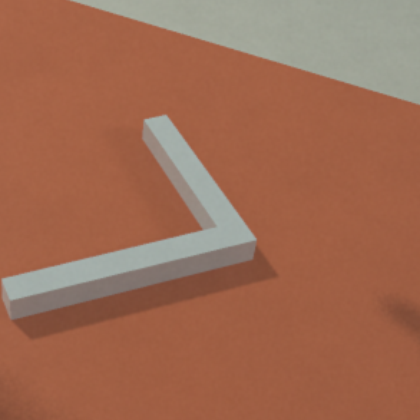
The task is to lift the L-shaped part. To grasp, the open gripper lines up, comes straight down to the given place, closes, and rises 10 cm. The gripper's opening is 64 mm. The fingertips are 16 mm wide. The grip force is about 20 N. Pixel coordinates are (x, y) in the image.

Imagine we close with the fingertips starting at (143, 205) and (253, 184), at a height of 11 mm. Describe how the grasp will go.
It's held firmly, and lifts cleanly.
